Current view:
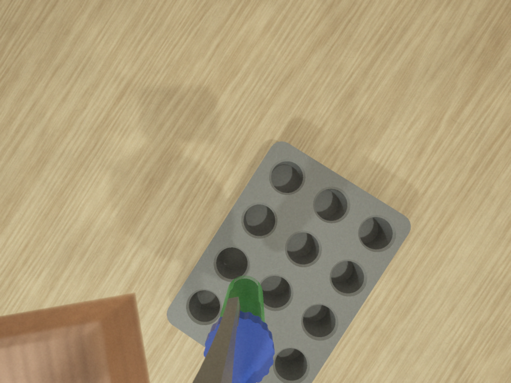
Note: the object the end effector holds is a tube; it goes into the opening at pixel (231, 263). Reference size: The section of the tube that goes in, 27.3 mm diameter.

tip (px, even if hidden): (244, 292)
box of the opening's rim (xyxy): [215, 247, 247, 279]
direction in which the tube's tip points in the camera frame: [0.00, 0.00, 1.00]
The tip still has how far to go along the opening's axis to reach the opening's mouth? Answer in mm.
Hard to tell from this far: roughly 23 to 47 mm. A closer look would settle it.
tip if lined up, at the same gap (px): (223, 279)
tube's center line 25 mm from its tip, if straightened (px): (241, 308)
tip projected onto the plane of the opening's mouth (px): (248, 274)
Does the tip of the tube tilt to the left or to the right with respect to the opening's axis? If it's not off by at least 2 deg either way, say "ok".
left
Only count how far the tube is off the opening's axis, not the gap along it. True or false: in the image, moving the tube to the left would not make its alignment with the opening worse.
True
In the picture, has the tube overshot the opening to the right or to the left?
It has overshot to the right.
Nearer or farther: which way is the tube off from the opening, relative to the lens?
Farther
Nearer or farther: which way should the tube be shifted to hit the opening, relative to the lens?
Nearer
